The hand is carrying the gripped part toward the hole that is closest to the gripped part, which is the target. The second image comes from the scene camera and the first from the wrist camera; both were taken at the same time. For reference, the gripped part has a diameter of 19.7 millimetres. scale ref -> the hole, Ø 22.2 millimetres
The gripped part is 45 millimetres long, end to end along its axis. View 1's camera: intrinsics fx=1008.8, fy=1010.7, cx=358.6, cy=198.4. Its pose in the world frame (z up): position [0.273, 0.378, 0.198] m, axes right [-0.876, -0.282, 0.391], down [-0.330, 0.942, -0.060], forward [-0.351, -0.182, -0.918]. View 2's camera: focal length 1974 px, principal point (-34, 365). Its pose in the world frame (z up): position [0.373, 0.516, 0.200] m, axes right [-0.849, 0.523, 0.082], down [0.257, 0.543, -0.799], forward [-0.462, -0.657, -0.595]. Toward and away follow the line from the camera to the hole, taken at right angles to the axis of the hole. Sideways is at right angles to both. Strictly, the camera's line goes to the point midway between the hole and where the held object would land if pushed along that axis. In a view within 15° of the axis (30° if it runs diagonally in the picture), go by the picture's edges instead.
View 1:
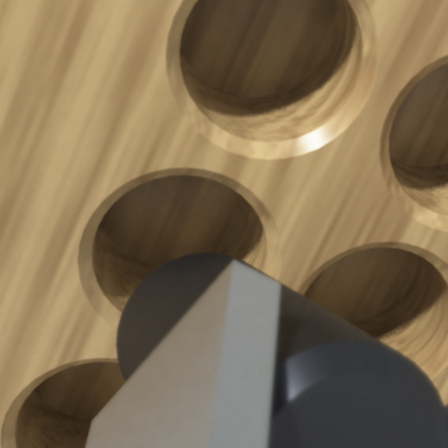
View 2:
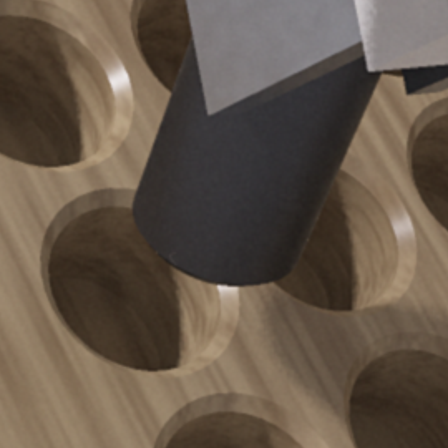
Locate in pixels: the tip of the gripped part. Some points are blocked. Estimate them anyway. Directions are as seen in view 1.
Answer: (198, 333)

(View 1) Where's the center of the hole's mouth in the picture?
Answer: (182, 261)

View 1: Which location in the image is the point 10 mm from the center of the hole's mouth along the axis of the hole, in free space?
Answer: (186, 299)

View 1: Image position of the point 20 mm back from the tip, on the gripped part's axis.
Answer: (250, 381)

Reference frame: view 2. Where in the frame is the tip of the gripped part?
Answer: (211, 239)

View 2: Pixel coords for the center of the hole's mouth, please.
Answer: (141, 280)

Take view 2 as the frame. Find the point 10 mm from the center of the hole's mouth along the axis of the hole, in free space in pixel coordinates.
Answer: (176, 238)

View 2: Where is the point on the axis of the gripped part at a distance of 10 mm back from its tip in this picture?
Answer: (239, 170)

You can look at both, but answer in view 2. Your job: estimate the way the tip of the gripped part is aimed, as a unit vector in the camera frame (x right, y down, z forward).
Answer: [-0.22, 0.72, 0.66]

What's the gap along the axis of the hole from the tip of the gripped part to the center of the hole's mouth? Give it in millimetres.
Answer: 12.6 mm

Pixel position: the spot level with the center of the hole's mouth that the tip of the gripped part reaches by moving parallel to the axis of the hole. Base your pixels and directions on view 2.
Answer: (166, 292)

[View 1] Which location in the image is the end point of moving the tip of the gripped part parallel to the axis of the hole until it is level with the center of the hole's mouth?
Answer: (192, 281)

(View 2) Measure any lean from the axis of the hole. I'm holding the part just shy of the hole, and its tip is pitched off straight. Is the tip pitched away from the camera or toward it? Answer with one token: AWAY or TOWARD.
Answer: TOWARD

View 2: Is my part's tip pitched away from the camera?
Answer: No.
